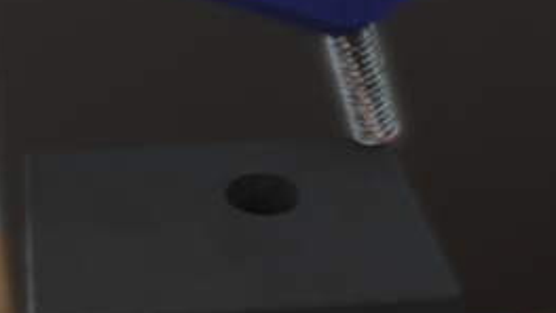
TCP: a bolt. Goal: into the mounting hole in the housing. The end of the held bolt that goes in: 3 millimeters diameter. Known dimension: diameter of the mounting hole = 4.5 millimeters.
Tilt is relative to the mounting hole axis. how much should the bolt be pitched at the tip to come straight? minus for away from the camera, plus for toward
+9°

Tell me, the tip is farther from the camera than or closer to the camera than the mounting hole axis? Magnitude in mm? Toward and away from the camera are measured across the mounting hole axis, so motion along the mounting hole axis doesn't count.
7.3 mm farther

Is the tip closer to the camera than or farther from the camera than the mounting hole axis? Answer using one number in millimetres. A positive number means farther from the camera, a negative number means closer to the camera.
7.3

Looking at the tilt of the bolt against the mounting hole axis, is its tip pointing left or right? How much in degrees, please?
16 degrees right

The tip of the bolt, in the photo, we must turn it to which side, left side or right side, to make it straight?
left

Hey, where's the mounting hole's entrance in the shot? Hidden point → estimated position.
(263, 193)

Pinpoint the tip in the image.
(376, 130)

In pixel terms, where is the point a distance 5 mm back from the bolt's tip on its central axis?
(358, 65)

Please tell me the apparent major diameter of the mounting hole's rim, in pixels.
77

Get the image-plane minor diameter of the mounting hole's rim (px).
42

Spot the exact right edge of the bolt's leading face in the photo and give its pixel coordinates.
(400, 126)

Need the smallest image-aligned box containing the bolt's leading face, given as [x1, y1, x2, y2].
[353, 115, 400, 146]

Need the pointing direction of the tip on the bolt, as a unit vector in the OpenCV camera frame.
[0.26, 0.84, 0.48]

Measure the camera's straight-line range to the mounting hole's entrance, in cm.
8.9 cm

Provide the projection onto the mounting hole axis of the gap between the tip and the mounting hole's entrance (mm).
0.6

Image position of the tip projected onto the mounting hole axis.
(263, 185)

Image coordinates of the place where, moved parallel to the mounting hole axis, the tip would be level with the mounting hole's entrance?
(375, 138)

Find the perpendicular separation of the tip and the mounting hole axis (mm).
9.8
